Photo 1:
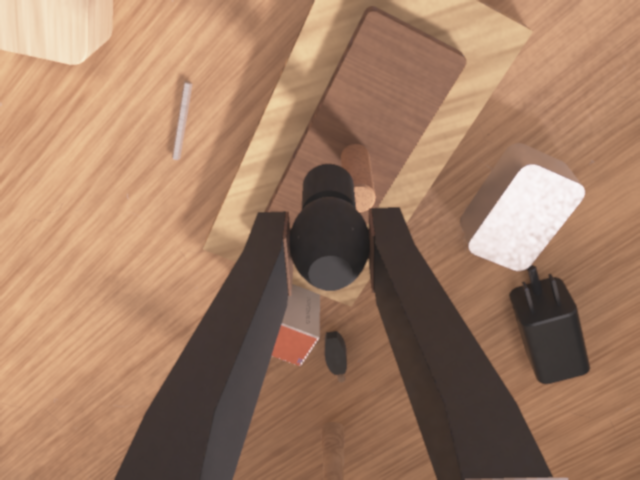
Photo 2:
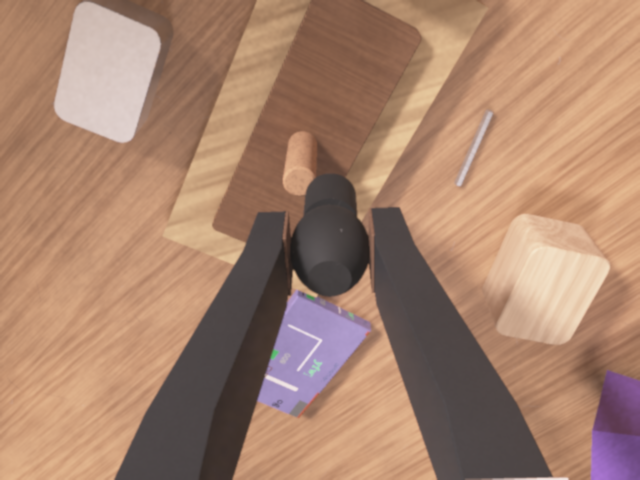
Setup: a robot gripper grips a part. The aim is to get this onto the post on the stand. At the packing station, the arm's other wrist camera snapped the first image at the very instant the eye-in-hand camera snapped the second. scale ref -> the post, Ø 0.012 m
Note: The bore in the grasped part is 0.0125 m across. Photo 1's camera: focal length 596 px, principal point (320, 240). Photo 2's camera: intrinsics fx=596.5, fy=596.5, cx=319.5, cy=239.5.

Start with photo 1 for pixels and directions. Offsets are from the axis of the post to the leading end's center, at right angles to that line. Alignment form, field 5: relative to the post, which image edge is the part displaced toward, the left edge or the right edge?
Left edge

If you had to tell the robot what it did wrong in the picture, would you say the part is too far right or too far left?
I'd say it's too far left.

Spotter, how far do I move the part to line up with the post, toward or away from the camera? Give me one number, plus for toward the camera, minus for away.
-6.1 mm
